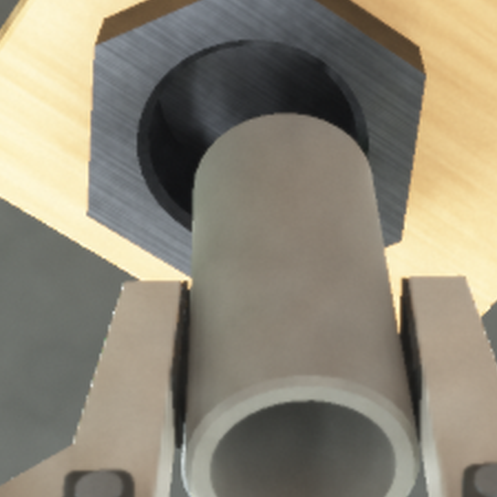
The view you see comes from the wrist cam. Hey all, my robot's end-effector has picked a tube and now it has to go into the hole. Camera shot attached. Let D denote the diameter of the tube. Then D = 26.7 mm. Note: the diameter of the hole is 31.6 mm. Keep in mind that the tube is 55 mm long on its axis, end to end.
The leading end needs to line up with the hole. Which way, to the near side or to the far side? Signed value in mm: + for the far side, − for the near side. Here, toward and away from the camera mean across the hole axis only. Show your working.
Leading end at [283, 190], hole at [252, 147]
Gap along the axis ≈ 3.3 mm
Pushed straight in, it lands at [283, 179]
Its miss has a component of 31.7 px to the far side
Scale that way ≈ 5.94 px/mm
Offset = 31.7 / 5.94 = 5.3 mm
Answer: -5.3
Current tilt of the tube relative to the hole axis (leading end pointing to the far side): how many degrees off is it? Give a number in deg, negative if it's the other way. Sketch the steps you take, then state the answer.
If it were straight, the tube would be seen about 28° from end-on
It's seen about 35° from end-on
Its back end leans 35 - 28 = 7° to the far side, so its leading end points to the near side
Answer: -7
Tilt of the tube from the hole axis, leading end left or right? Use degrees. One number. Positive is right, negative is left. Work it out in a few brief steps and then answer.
Leading end at [283, 190]
50 mm back along its center line: [300, 435]
If it were straight, that would be at [284, 397]
The difference has a component of 17.7 px right
At about 8.68 px/mm, that's 17.7 / 8.68 = 2.0 mm
Its back end leans asin(2.0 / 50) = 2° that way, so its leading end points left
Answer: -2
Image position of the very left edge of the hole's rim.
[147, 145]
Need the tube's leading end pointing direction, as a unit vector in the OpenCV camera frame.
[-0.04, -0.49, 0.87]
